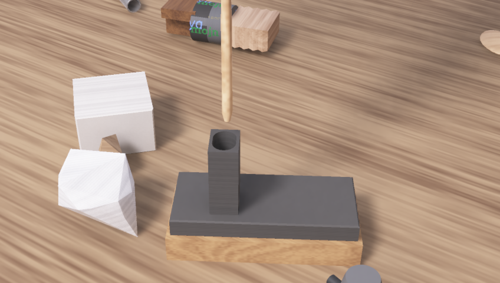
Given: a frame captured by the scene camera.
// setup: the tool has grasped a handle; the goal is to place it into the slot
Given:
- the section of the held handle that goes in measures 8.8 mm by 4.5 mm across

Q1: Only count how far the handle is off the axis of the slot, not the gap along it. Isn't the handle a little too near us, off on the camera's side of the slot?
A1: No
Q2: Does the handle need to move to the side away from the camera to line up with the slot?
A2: No
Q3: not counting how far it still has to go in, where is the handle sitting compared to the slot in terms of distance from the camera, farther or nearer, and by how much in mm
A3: farther, 5 mm
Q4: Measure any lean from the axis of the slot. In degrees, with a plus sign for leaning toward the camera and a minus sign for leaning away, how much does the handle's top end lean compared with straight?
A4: -12.1°
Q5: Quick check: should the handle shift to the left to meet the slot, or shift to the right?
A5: It should shift to the left.
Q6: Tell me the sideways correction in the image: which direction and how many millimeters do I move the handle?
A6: Left, 2 mm
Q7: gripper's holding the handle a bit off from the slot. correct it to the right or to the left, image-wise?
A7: to the left
